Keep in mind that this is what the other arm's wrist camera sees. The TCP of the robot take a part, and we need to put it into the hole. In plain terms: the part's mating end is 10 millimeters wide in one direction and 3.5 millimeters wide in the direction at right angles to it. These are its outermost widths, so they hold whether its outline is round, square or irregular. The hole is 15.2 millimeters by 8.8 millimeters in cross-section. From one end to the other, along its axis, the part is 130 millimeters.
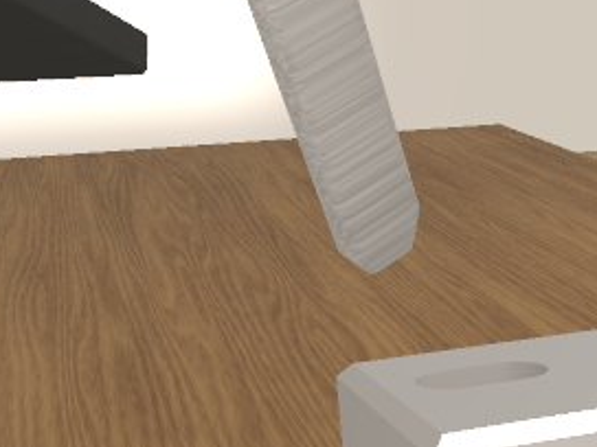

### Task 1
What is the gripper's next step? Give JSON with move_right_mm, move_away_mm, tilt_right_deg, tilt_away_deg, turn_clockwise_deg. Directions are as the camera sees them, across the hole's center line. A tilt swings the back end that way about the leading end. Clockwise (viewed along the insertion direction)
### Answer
{"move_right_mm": 9.1, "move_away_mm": 2.9, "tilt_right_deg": 10, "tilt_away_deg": 31, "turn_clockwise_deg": 15}
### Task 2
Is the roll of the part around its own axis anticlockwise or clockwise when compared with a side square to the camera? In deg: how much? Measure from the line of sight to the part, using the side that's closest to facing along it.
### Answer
Anticlockwise, 25.2 degrees
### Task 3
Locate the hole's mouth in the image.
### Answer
[482, 374]
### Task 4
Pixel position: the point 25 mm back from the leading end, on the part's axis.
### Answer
[320, 48]
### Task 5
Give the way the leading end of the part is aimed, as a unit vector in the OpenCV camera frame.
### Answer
[0.18, 0.68, 0.71]
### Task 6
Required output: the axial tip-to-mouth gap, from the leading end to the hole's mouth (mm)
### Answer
14.2 mm
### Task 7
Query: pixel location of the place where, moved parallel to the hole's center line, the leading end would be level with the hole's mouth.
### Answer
[399, 387]
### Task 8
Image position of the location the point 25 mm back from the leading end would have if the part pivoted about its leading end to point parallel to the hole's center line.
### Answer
[368, 9]
